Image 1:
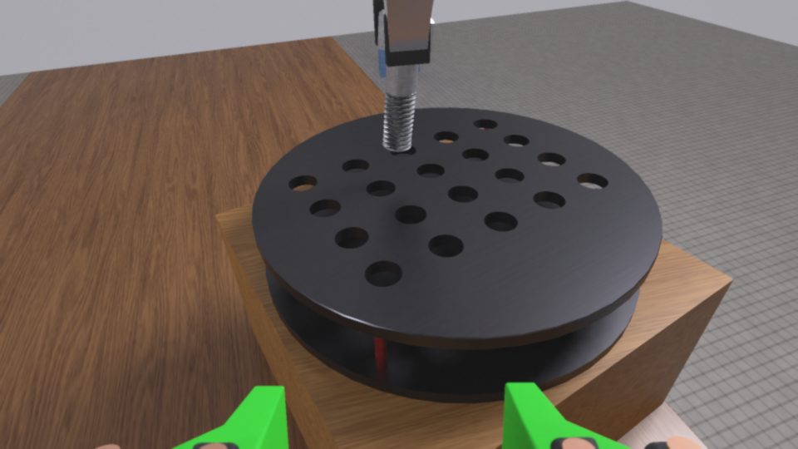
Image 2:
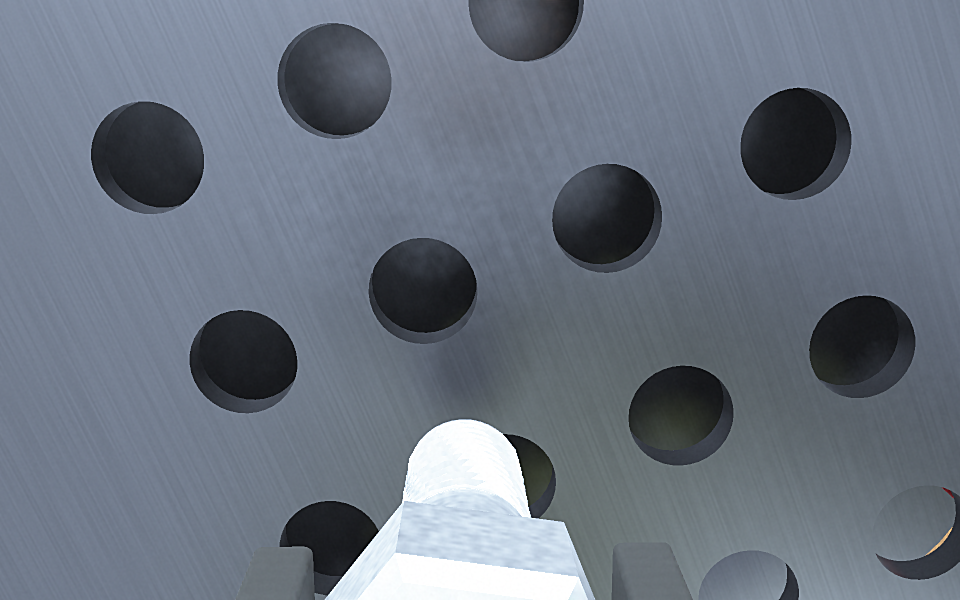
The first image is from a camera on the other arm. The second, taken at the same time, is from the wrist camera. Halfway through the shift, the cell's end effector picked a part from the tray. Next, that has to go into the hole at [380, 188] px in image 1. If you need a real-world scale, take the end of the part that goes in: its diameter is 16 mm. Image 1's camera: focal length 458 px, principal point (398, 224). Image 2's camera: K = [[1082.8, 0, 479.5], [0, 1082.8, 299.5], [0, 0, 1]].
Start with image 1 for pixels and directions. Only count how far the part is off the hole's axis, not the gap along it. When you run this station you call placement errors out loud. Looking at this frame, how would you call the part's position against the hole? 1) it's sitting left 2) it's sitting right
2
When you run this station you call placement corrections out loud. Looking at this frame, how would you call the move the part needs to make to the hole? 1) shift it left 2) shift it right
1
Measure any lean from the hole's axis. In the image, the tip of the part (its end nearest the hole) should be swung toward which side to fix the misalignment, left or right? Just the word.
right
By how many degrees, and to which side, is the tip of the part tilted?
5° to the left
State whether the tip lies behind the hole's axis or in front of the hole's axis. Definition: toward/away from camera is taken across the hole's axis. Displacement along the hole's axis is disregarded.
behind
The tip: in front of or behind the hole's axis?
behind
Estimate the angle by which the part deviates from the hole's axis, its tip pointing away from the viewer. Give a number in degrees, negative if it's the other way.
-1
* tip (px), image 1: (396, 145)
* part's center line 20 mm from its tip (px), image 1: (399, 110)
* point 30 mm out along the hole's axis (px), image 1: (378, 139)
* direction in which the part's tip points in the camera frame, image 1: [-0.07, 0.81, 0.58]
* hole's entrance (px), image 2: (504, 483)
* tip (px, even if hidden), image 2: (464, 472)
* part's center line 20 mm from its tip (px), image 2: (464, 521)
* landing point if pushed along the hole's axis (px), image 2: (463, 419)
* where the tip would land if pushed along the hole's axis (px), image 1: (397, 180)
